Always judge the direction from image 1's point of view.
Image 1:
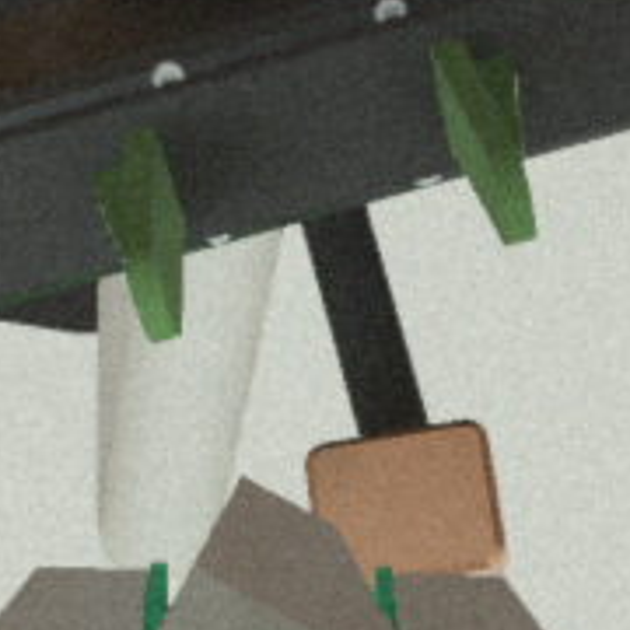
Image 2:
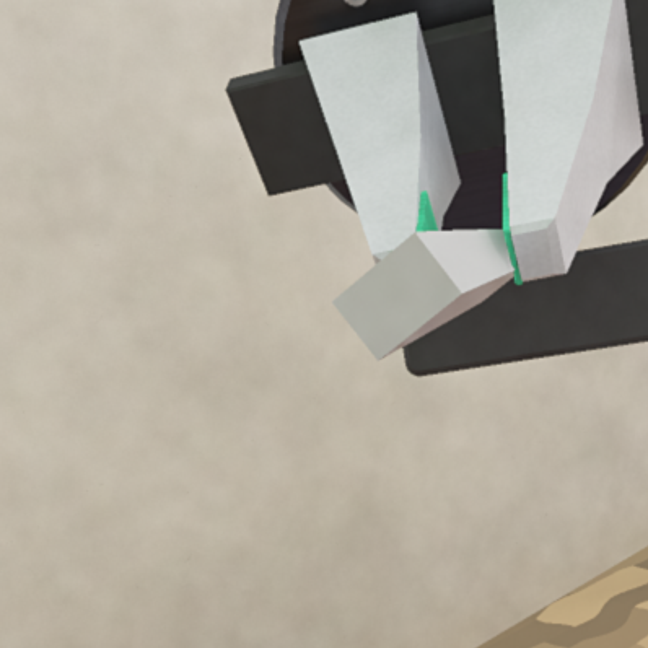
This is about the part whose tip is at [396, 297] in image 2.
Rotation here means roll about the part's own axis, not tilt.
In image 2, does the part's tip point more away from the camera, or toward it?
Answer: Toward
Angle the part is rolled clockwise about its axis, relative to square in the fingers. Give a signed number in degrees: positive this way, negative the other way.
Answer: 27.6
